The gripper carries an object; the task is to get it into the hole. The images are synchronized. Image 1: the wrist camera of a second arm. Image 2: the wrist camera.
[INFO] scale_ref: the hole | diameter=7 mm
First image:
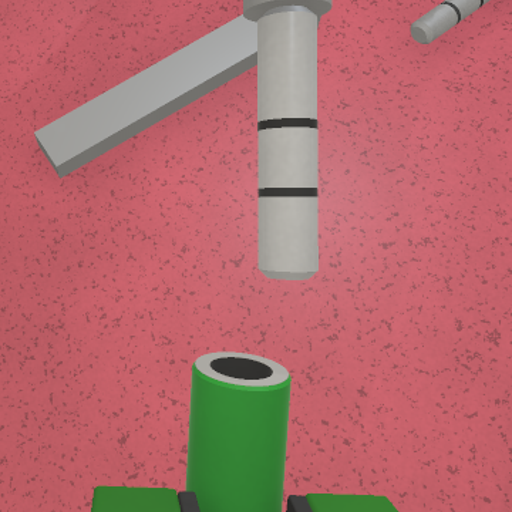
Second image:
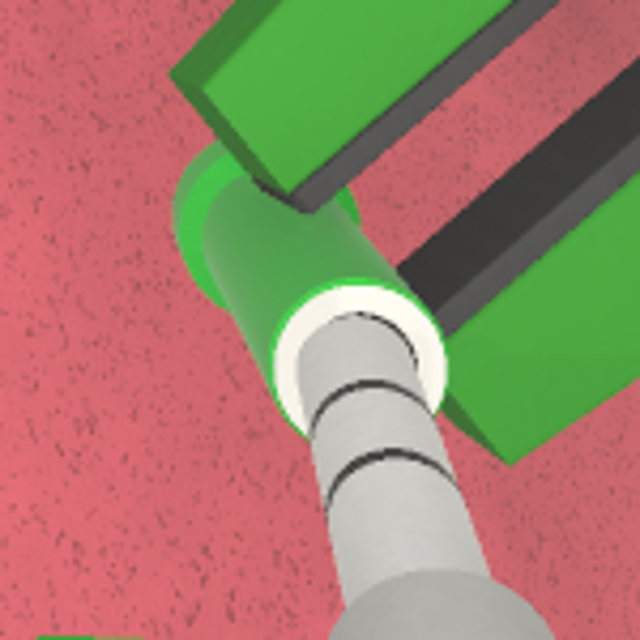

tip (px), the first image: (287, 277)
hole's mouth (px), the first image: (241, 368)
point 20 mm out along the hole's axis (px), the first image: (251, 194)
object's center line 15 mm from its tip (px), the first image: (287, 144)
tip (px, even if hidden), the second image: (352, 365)
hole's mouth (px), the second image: (359, 369)
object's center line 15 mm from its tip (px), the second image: (390, 497)
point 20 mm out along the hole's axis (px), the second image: (443, 497)
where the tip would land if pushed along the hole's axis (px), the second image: (315, 308)
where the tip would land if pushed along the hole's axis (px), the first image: (281, 370)
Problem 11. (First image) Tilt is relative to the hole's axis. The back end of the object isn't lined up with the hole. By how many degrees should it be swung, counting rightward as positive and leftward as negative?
+4°
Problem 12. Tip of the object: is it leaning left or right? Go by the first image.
Right.
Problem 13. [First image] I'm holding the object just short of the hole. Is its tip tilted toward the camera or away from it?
Toward the camera.
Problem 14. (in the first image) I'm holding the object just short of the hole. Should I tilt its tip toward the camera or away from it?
Away from the camera.
